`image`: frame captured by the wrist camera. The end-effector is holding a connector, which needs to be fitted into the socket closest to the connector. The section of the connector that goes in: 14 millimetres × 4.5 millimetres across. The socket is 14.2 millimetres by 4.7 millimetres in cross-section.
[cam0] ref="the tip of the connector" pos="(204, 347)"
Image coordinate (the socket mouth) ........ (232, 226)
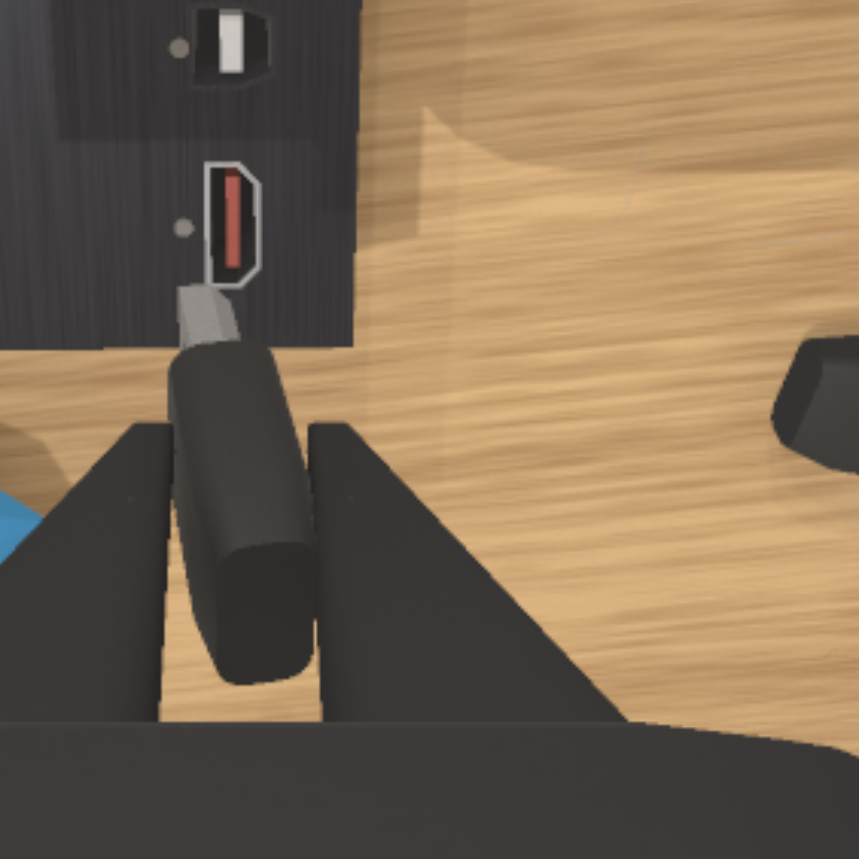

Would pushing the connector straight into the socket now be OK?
No. Swing the connector's tail end 10 degrees left and 2 degrees closer to the camera, pivoting on its tip. Move the connector 2 mm right and 5 mm farther from the camera. Then guide it straight in.
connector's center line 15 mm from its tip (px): (232, 470)
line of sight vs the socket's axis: 32 degrees
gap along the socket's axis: 27 mm
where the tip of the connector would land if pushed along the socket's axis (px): (210, 188)
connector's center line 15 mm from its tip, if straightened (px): (200, 465)
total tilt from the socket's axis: 10 degrees
